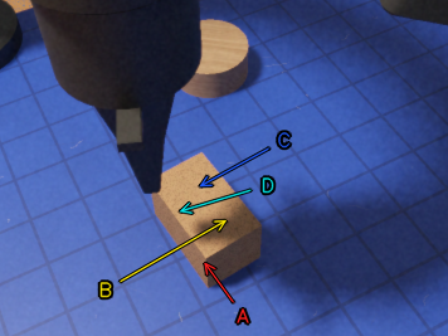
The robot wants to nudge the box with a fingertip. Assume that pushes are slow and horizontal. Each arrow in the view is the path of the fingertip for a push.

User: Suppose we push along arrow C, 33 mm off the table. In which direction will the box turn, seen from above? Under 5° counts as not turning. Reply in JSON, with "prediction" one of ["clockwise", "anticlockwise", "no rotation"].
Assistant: {"prediction": "anticlockwise"}
